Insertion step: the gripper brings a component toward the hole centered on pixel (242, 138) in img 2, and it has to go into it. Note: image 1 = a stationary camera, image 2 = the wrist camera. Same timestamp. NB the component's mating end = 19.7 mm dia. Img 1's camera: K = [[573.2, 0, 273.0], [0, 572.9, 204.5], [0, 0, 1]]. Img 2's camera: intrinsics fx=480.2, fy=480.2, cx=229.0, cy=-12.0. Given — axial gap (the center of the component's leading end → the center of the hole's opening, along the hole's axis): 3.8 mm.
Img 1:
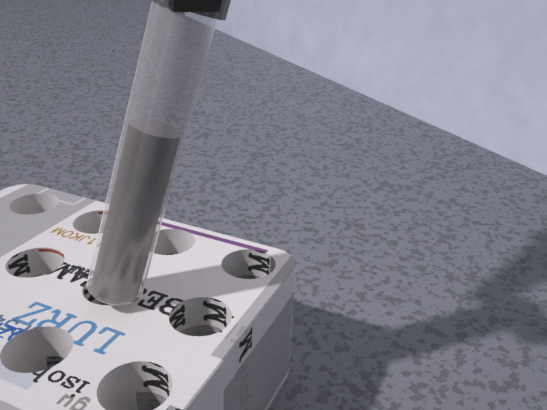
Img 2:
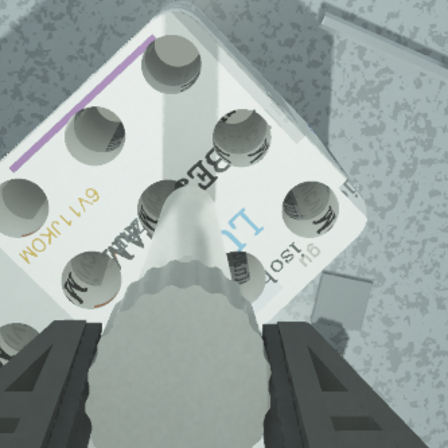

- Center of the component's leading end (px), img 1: (114, 291)
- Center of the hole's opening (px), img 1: (200, 315)
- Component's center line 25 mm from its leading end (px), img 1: (129, 230)
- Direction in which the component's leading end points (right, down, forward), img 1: [-0.31, 0.89, 0.34]
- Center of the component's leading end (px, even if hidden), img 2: (189, 214)
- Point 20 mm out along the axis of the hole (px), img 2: (247, 159)
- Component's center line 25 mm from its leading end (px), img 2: (188, 231)
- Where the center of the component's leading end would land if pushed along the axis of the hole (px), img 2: (189, 209)
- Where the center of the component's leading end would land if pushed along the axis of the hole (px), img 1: (115, 299)

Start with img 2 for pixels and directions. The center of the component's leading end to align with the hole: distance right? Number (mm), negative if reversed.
+21.2

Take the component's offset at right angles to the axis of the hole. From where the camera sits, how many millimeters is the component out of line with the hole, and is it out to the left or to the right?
21.2 mm, to the left

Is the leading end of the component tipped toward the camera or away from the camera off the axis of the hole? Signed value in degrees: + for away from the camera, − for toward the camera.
+17

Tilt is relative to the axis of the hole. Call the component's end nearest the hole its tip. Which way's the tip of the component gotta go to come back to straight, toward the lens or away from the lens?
Toward

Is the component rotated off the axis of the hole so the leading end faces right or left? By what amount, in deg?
2° left

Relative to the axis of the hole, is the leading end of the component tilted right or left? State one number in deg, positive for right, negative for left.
-2

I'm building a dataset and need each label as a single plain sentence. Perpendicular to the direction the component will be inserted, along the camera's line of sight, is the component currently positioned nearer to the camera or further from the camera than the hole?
It is positioned further from the camera.

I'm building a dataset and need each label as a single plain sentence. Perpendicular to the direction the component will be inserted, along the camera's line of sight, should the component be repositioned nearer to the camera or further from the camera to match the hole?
It should be repositioned nearer to the camera.

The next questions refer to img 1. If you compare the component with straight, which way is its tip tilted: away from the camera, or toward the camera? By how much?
Toward the camera, 2 degrees

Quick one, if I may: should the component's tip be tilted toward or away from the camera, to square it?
Away

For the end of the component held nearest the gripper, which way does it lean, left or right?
right

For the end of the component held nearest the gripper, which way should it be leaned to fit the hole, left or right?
left
